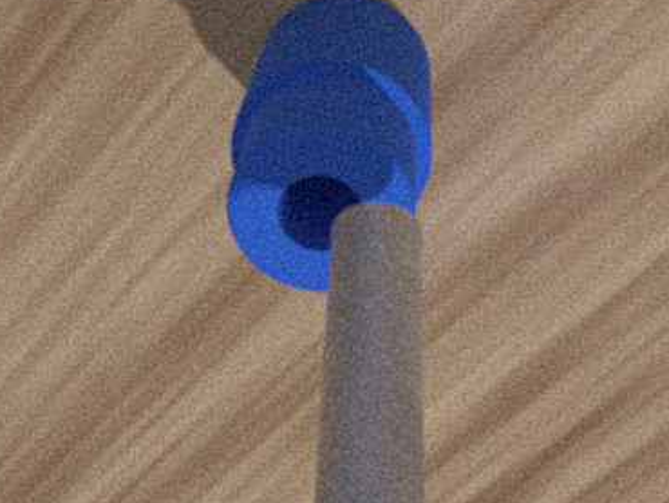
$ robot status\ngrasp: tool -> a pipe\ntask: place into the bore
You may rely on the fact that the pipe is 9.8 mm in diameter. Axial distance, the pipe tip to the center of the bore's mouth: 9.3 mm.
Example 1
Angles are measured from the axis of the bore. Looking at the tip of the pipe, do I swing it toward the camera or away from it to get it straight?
Away

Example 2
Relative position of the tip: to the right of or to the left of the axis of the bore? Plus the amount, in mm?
Right, 6.5 mm

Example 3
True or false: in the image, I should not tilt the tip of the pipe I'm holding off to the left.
True

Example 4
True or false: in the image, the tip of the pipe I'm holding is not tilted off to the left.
False

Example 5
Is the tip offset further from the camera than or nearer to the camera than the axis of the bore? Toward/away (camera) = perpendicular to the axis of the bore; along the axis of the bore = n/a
Nearer

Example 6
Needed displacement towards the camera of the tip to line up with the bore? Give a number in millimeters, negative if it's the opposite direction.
-4.0

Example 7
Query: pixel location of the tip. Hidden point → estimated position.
(376, 231)

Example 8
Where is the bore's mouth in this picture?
(320, 214)

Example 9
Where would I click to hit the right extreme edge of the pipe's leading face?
(421, 235)

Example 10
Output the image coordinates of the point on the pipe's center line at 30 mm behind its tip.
(369, 490)

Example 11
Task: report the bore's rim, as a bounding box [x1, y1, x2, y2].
[277, 175, 363, 251]

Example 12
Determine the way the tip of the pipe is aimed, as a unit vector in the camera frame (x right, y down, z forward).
[0.02, -0.75, 0.66]

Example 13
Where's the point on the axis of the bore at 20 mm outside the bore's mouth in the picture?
(303, 309)

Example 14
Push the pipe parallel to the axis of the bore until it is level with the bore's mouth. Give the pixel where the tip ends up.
(379, 191)
